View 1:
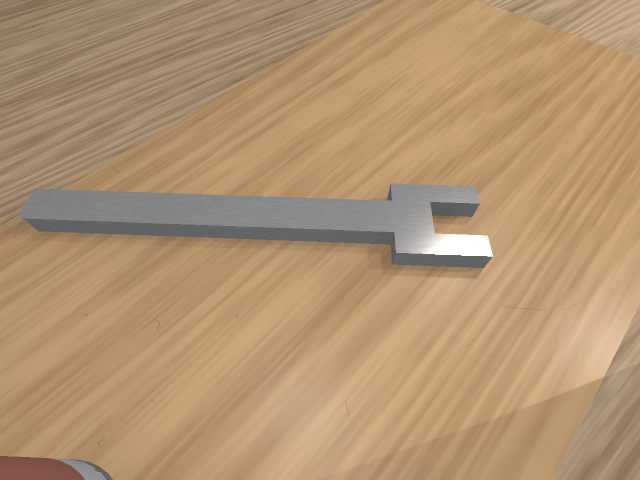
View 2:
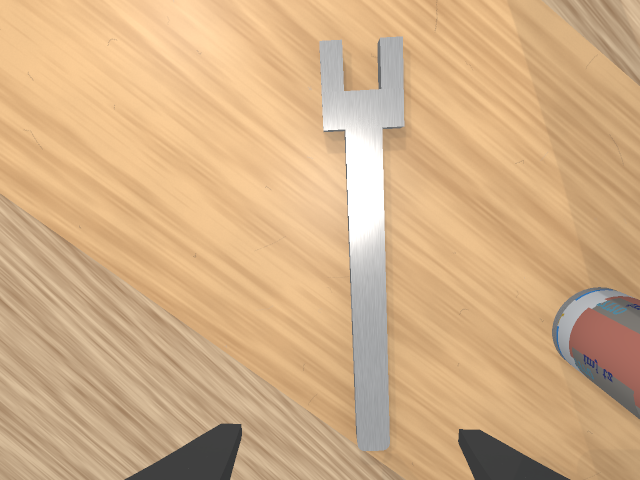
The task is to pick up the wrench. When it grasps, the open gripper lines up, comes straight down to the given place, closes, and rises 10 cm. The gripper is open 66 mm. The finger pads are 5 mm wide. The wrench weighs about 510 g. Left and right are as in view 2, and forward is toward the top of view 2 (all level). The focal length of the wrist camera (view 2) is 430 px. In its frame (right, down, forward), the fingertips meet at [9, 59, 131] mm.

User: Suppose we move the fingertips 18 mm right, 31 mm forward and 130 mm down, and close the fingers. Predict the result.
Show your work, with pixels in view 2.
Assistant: Open fingertips: [312, 250] and [424, 253]
Their height above the table: 4 mm
Way in: clear.
The fingers overlap it by 8 mm from their tips.
Width at the pads: 20 mm
Once gripped, the pads press on it head-on.
Weight: about 510 g
Center of mass: [366, 240], 8 mm horizontally from the middle of where it's gripped
The pads can hold that.
Answer: It's held firmly, and lifts cleanly.

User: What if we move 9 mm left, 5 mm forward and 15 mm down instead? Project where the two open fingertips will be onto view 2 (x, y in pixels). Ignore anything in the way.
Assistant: [223, 390] and [418, 394]

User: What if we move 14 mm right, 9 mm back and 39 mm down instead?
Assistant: [295, 391] and [461, 395]

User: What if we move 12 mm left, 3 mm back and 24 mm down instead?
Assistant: [222, 396] and [404, 401]

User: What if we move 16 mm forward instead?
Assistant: [240, 381] and [461, 386]

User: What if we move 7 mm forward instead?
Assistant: [241, 409] and [459, 414]

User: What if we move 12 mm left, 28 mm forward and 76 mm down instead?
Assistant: [243, 277] and [384, 280]
